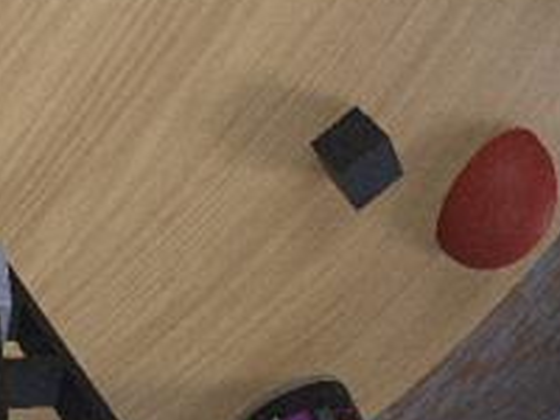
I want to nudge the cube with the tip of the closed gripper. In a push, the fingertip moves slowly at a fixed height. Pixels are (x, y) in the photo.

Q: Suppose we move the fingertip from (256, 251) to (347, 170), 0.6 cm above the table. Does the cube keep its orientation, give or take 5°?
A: No.
